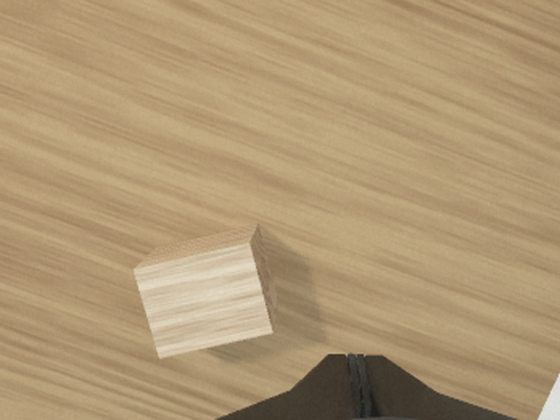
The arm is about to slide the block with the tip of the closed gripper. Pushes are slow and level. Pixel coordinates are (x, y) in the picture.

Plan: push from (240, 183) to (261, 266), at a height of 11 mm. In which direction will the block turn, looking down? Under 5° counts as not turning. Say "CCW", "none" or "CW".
CW
